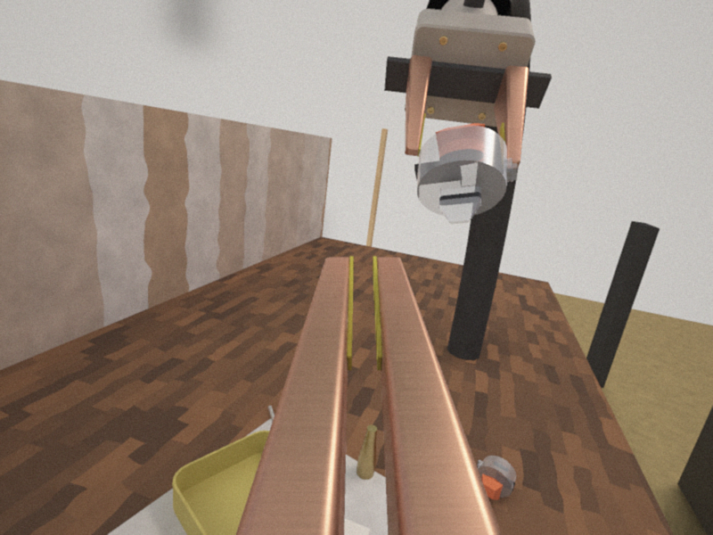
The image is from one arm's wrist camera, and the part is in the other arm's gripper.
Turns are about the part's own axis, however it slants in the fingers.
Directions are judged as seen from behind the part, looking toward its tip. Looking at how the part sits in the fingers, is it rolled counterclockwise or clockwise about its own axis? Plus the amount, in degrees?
Clockwise, 19 deg
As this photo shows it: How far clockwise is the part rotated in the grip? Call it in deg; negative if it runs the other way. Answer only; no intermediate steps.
-19
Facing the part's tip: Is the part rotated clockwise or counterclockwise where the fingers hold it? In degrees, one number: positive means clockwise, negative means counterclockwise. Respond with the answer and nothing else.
-19
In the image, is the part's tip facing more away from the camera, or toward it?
Toward
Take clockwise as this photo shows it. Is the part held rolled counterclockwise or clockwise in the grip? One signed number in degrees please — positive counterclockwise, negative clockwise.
19
